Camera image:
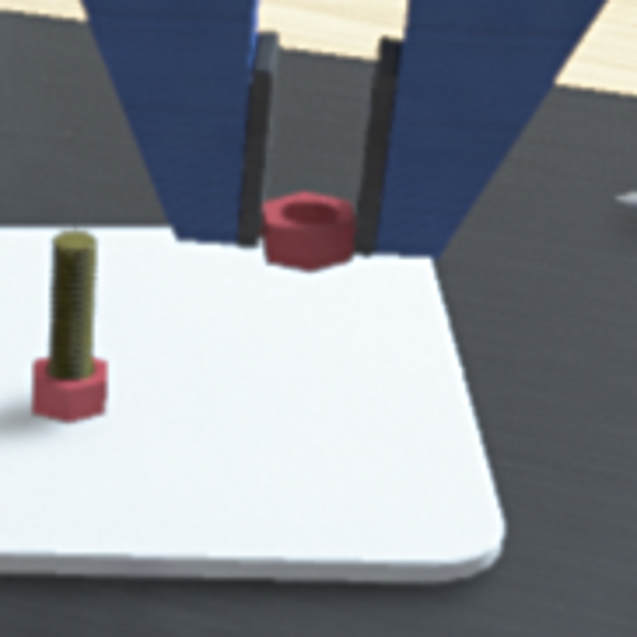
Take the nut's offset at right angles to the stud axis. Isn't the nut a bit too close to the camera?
Yes
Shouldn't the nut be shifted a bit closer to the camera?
No
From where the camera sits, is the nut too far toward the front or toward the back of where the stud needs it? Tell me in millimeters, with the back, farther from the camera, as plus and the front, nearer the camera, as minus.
-19.0 mm
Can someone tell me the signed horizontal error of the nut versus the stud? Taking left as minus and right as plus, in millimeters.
+26.7 mm
